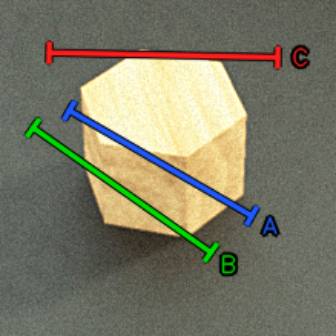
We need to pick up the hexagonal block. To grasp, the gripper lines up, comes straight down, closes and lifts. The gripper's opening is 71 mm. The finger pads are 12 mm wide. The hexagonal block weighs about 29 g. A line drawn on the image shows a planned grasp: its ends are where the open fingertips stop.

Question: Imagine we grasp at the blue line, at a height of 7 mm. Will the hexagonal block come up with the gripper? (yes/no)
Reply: yes
